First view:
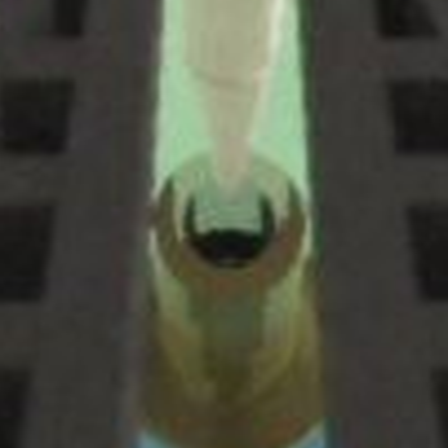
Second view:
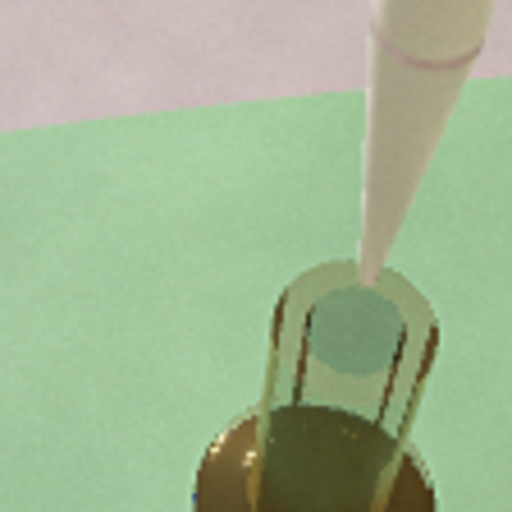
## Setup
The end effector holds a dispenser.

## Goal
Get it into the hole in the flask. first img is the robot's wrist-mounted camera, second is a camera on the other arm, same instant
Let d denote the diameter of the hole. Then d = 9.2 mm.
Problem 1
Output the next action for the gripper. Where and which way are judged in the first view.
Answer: It's lined up and straight, so push it straight in.

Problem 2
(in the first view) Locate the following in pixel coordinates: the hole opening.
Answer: x=228, y=221

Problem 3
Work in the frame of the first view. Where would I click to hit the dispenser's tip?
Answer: x=228, y=188

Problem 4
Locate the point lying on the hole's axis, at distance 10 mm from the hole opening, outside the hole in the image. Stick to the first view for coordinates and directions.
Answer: x=228, y=184

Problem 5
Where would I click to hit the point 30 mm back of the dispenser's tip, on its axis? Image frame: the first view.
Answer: x=229, y=55

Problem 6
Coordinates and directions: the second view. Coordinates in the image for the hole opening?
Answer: x=355, y=330

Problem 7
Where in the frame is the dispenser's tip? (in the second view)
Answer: x=367, y=278

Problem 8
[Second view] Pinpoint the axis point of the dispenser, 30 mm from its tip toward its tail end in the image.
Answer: x=421, y=53

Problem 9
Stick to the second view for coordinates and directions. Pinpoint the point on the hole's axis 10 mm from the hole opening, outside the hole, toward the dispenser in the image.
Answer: x=369, y=270

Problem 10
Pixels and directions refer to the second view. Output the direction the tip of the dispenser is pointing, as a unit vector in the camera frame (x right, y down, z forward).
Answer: [-0.08, 0.40, 0.91]

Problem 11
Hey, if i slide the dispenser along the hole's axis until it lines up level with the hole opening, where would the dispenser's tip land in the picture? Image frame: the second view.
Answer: x=355, y=330

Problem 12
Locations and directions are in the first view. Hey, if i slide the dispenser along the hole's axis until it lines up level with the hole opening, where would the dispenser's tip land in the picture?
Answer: x=228, y=221
